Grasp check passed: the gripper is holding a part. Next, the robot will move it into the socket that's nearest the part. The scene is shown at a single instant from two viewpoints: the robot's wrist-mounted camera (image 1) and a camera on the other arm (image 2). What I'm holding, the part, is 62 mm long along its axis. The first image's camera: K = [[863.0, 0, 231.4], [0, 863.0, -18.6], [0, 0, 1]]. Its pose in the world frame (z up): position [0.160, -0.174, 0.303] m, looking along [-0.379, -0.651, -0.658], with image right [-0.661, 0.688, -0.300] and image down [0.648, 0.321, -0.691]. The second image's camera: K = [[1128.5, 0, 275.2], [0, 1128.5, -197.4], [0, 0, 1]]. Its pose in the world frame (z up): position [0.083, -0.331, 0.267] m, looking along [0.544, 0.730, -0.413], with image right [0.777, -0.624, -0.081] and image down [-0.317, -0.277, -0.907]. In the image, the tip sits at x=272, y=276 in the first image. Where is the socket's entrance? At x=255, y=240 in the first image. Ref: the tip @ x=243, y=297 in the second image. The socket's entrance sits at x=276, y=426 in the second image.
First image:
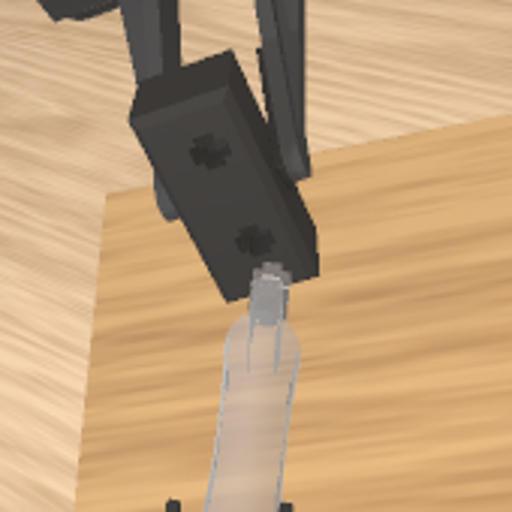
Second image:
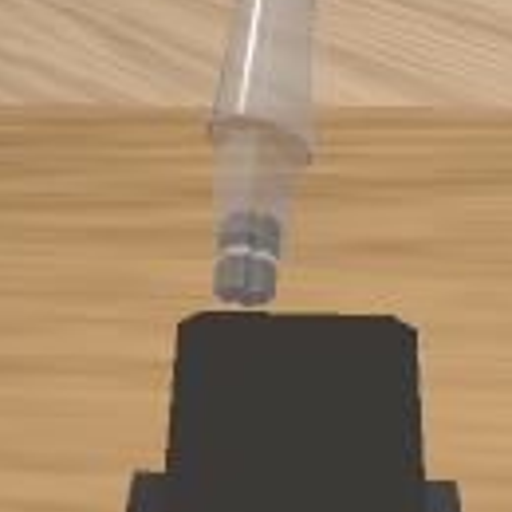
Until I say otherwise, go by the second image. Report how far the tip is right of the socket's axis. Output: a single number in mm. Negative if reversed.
-4.1
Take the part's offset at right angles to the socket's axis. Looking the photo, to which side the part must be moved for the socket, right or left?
Right
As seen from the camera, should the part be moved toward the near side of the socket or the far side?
far
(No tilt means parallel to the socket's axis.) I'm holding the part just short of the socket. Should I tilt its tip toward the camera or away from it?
Toward the camera.
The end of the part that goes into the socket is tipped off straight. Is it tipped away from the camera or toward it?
away
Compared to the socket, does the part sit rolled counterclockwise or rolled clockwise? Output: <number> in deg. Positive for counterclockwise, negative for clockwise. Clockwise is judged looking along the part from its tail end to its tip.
-24
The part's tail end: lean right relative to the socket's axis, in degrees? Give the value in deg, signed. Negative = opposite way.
+4
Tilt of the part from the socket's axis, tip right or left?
Left
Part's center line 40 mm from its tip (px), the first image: x=246, y=478
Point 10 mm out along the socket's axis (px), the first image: x=254, y=277
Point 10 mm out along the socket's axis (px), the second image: x=278, y=328
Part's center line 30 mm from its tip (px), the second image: x=269, y=59
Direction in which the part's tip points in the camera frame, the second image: [-0.09, 0.75, -0.66]
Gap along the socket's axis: 12.8 mm
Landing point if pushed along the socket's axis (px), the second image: x=237, y=420
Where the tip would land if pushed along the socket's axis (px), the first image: x=272, y=229
